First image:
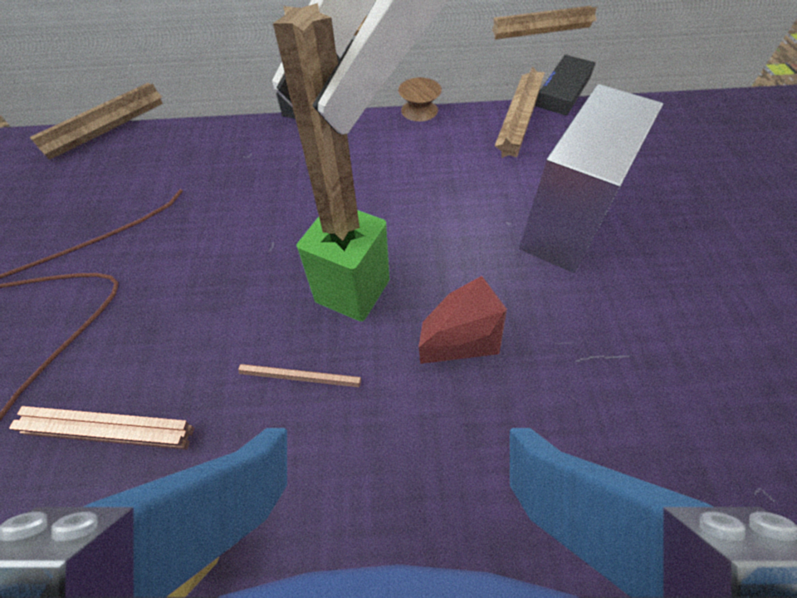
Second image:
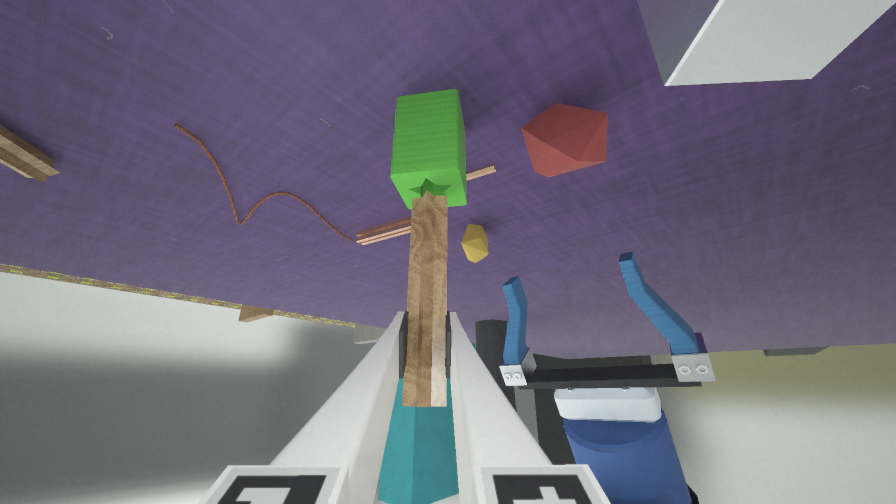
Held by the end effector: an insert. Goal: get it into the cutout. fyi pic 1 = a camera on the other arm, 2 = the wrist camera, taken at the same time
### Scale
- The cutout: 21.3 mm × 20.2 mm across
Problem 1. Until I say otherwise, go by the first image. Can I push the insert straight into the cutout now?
Yes. It's lined up and straight, so guide it straight in.
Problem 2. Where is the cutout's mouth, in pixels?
(342, 233)
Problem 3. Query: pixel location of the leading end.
(340, 226)
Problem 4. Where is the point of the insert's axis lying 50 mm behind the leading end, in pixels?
(323, 132)
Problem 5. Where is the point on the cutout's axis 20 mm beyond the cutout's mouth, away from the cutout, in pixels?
(336, 202)
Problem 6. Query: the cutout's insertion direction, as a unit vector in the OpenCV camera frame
[0.02, 0.55, 0.83]
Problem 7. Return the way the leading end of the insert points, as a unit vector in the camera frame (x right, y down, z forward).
[0.02, 0.55, 0.83]
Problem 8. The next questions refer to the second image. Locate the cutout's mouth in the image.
(431, 191)
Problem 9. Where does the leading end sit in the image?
(430, 200)
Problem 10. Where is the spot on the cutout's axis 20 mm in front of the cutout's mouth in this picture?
(430, 228)
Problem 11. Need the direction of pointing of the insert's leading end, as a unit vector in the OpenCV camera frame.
[0.00, -0.93, 0.37]
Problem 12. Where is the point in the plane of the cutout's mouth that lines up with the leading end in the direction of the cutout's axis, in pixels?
(431, 191)
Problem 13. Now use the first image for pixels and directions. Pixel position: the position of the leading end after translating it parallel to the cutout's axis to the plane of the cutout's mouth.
(342, 233)
